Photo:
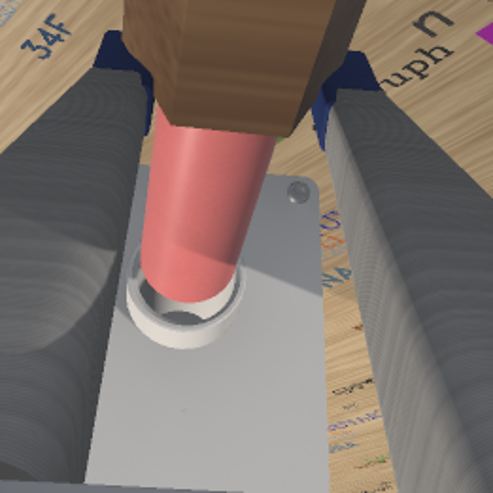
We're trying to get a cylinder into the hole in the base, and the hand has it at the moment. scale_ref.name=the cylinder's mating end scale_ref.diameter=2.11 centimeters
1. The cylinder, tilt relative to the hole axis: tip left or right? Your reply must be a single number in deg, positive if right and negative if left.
-3
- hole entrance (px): (186,273)
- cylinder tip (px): (188,257)
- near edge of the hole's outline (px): (181,320)
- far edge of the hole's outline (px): (191,229)
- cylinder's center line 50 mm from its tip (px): (216,129)
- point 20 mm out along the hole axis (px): (191,231)
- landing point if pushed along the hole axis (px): (186,274)
